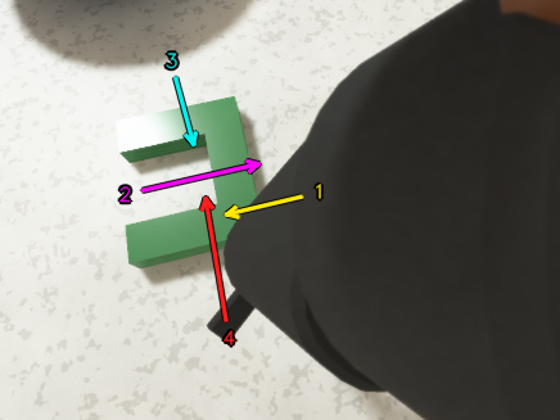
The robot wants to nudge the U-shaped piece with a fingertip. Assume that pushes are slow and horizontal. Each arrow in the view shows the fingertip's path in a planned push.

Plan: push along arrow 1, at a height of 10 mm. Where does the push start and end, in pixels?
From [301, 196] to [226, 214]

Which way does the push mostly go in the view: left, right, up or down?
left

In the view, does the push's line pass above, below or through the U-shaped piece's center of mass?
Below it

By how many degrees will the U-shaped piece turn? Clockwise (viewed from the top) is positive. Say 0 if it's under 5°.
20
